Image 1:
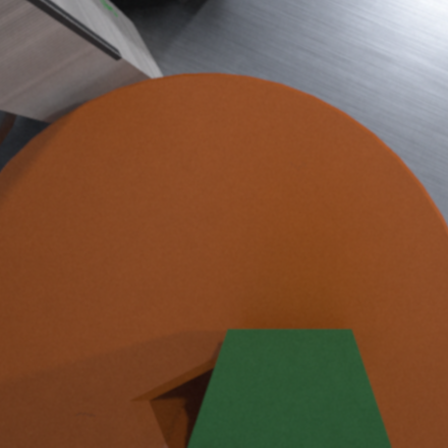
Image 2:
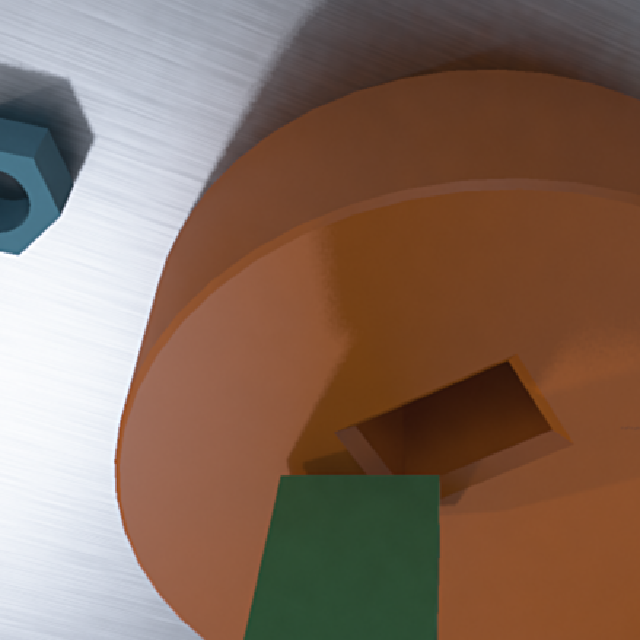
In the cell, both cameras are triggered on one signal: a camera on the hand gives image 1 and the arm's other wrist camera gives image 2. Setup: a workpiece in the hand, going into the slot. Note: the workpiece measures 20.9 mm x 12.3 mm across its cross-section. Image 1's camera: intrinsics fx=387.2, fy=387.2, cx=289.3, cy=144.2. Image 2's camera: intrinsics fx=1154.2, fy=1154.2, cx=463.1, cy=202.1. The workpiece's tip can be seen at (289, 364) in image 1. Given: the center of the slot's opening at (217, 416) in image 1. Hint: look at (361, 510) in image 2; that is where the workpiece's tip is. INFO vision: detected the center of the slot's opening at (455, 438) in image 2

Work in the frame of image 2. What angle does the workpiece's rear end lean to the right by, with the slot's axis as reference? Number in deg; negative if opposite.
-4
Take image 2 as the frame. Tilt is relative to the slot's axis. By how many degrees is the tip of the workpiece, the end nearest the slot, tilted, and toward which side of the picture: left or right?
4° to the right
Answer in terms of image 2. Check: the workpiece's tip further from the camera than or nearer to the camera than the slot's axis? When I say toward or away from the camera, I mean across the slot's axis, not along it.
further
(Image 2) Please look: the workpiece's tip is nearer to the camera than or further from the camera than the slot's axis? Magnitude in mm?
further, 10.0 mm
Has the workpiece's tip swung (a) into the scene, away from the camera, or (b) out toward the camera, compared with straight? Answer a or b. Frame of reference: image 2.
a
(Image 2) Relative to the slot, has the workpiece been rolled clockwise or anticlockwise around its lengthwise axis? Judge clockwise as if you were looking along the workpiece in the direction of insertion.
clockwise
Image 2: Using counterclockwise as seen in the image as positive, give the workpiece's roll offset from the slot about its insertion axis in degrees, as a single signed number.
-27
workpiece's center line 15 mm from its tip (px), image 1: (289, 429)
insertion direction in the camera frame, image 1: [0.06, 0.12, 0.99]
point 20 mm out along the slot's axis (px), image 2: (465, 557)
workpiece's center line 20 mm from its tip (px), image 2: (348, 622)
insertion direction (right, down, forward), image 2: [-0.06, -0.53, 0.85]
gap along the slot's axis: 2.6 mm
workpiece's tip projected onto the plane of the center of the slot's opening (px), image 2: (362, 496)
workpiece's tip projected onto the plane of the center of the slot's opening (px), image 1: (290, 358)
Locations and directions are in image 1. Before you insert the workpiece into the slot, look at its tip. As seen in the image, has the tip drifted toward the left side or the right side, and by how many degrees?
The left side, 6 degrees
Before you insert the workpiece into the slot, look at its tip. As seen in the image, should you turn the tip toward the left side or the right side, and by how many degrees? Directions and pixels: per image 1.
The right side, 6 degrees
